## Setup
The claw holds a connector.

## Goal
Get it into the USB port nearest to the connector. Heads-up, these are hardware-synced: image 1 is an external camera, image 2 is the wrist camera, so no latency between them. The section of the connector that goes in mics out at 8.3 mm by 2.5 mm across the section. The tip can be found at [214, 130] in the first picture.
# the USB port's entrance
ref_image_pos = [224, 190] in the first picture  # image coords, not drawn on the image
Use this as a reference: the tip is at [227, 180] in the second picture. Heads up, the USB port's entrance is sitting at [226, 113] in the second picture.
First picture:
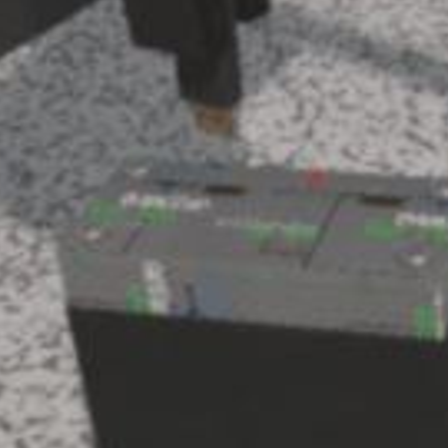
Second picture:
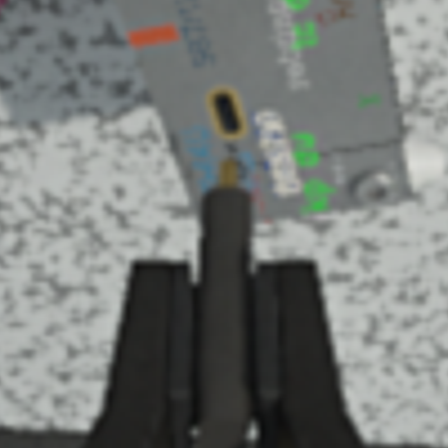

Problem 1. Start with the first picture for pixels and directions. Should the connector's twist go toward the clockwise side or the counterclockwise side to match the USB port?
counterclockwise
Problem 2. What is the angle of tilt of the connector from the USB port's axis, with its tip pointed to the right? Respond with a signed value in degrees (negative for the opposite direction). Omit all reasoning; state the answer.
-3
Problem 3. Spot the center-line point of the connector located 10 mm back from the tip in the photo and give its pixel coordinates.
[209, 83]
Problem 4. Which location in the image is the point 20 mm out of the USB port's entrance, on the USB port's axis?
[209, 98]
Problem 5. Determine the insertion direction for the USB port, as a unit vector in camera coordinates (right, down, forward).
[0.08, 0.82, 0.57]
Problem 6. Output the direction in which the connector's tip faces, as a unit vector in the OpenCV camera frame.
[0.03, 0.82, 0.57]
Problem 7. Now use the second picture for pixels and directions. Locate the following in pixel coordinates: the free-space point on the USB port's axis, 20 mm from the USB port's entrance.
[227, 217]
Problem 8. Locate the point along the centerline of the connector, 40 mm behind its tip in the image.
[221, 436]
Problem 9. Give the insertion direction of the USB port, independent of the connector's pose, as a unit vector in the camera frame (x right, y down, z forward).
[0.00, -0.64, 0.77]
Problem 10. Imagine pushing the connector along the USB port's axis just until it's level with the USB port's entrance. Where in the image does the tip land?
[227, 113]
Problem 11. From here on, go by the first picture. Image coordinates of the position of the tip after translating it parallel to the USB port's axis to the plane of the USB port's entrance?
[223, 190]
